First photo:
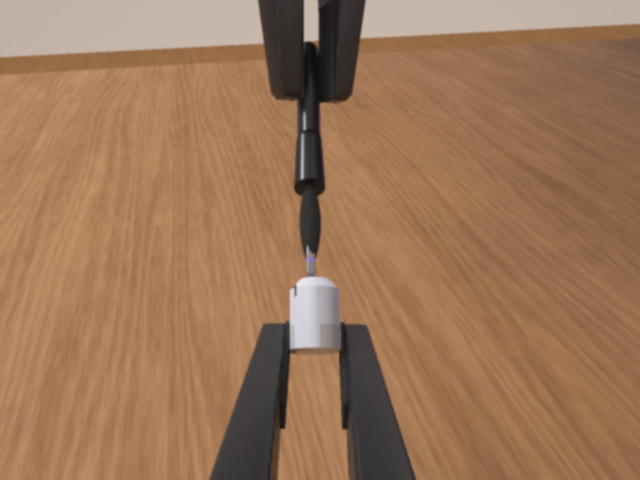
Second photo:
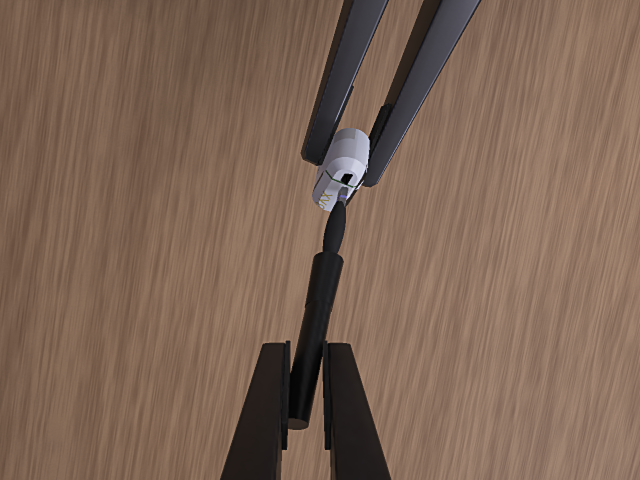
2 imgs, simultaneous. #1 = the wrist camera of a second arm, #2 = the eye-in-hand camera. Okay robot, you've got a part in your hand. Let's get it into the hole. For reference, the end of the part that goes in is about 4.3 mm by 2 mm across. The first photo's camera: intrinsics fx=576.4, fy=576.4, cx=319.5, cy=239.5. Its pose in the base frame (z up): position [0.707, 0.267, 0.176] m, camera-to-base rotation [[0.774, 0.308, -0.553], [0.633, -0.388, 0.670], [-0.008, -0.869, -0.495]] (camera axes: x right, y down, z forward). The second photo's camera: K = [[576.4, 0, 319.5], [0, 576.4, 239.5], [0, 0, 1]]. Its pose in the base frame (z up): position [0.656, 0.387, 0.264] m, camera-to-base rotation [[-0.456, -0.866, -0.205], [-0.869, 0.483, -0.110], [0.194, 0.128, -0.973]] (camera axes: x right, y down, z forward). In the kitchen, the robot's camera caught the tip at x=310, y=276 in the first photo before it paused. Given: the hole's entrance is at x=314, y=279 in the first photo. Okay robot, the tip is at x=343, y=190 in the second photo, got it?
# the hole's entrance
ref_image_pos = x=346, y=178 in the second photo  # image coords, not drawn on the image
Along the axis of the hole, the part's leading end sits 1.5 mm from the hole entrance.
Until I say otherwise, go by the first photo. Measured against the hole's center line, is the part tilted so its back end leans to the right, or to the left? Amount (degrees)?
0 deg
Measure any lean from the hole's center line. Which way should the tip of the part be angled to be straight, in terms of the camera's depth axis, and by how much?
Away from the camera, 10°
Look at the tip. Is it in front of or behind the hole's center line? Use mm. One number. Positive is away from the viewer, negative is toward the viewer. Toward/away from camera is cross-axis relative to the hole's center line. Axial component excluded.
3.2
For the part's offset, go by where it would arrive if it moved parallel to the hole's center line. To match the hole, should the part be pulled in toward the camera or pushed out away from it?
Pulled in
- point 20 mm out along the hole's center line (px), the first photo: x=313, y=198
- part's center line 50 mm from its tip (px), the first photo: x=308, y=106
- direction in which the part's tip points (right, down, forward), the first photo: [0.02, 0.91, -0.42]
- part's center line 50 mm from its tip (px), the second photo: x=309, y=349
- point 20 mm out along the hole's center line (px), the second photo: x=338, y=229
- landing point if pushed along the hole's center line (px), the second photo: x=343, y=186
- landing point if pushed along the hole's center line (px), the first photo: x=311, y=282
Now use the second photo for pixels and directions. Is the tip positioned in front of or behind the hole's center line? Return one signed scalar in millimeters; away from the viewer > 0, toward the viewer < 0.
3.2
